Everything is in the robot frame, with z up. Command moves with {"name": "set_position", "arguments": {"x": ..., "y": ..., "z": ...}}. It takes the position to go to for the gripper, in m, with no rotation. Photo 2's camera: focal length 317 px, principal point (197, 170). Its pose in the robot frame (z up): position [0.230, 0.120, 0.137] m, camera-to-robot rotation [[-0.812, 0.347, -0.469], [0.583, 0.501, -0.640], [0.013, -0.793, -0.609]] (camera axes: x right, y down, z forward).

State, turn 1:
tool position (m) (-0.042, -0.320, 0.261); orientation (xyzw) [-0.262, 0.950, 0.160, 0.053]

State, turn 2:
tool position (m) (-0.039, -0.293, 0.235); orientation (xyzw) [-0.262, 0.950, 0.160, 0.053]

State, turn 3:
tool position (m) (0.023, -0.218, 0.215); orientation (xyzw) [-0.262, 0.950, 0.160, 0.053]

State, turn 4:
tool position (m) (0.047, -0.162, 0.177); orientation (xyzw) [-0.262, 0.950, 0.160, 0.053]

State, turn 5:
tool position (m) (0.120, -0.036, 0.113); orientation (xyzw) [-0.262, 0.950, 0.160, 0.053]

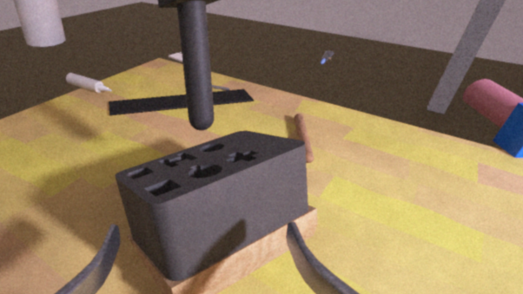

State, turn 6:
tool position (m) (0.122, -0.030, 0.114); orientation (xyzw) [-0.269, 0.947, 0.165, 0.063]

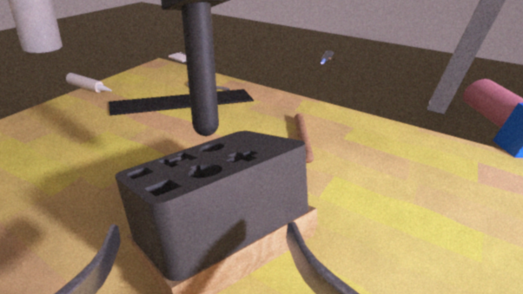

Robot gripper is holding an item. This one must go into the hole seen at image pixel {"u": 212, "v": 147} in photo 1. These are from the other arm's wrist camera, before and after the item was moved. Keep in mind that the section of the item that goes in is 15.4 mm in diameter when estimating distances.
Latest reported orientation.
[-0.269, 0.947, 0.165, 0.063]
